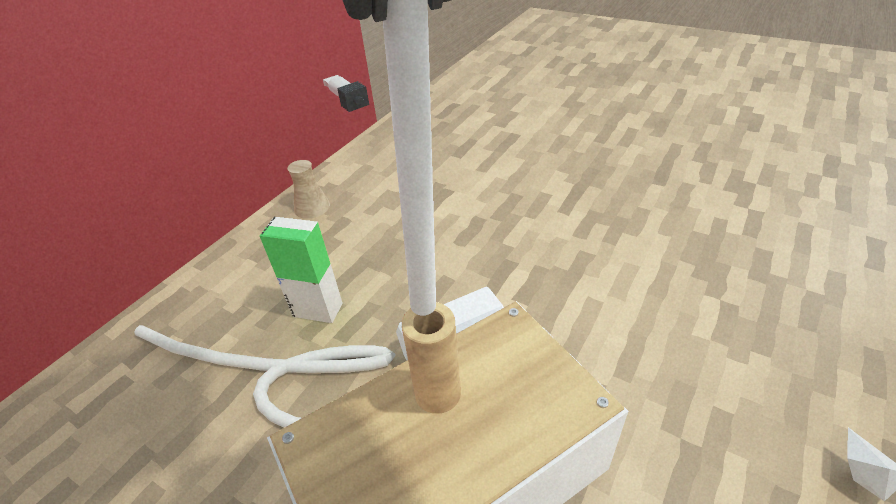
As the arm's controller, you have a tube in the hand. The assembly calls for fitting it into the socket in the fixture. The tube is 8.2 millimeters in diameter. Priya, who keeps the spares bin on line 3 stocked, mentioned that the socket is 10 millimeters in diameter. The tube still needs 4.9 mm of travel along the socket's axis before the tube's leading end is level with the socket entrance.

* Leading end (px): (423, 304)
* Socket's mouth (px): (428, 321)
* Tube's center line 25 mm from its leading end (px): (419, 253)
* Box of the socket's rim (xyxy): [412, 309, 443, 333]
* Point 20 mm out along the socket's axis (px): (422, 277)
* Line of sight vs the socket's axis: 40°
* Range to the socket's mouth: 16.5 cm
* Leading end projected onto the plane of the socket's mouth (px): (424, 314)
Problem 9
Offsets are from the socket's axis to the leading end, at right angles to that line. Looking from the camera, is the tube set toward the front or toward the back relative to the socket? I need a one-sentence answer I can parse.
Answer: It is set toward the back.
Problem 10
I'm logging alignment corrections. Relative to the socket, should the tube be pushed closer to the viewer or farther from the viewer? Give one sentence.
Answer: It should be pushed closer to the viewer.
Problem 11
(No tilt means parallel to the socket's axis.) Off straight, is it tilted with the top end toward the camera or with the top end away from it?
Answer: Top toward
